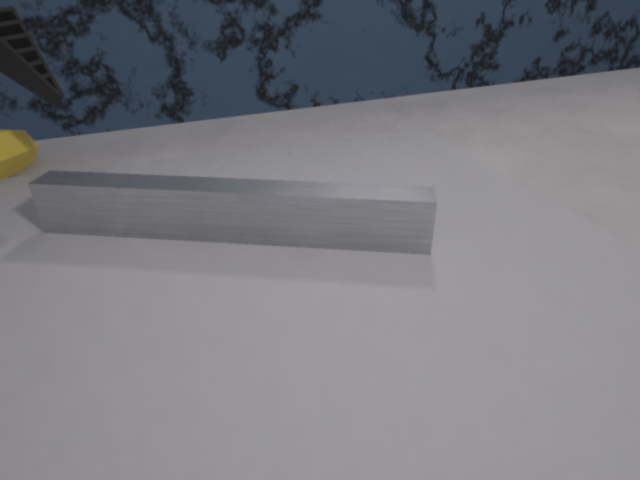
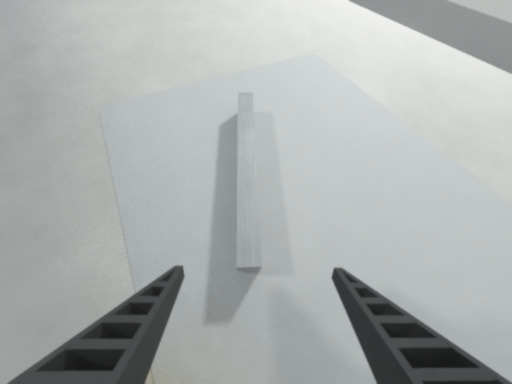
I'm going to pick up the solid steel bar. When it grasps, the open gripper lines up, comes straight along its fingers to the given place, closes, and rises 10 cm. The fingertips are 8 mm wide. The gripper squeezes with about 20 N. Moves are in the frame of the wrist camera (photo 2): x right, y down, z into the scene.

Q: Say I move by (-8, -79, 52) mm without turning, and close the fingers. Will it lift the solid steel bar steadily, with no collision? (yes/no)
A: no

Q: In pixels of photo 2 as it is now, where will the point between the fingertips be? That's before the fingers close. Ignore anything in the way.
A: (249, 153)

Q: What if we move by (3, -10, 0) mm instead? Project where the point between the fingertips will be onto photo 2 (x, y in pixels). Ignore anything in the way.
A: (265, 253)

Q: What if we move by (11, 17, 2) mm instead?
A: (278, 300)

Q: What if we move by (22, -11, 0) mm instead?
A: (297, 252)

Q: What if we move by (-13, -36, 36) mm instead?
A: (241, 204)

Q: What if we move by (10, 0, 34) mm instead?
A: (271, 251)

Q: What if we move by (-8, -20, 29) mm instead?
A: (247, 227)

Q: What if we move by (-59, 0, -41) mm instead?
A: (89, 325)

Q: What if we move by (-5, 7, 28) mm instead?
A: (252, 263)
